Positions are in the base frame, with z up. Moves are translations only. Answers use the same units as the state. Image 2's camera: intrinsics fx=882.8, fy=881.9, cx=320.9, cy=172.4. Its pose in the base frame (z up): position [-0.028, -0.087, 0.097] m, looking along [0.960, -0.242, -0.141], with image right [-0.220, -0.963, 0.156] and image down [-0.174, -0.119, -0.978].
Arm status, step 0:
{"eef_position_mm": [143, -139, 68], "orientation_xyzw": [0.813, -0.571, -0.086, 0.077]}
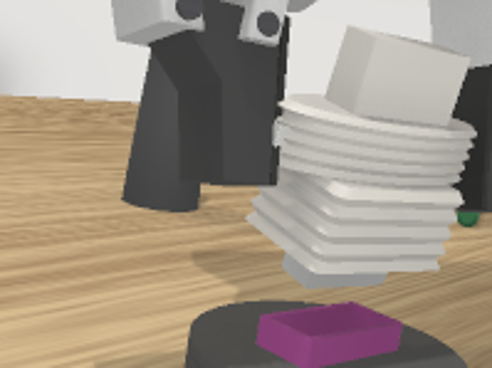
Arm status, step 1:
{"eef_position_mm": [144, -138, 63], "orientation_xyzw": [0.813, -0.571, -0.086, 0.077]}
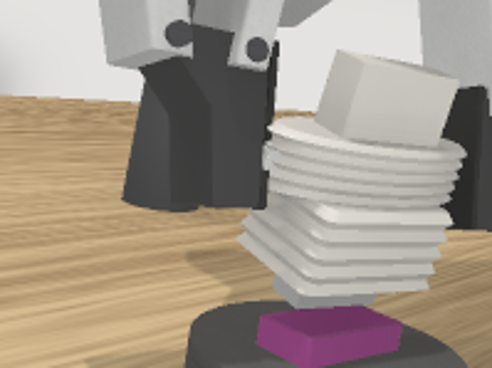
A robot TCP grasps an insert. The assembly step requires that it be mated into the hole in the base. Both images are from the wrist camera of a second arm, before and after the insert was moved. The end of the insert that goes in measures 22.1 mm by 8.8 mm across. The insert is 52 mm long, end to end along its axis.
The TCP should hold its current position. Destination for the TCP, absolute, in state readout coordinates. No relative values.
[144, -138, 63]

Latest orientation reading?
[0.813, -0.571, -0.086, 0.077]
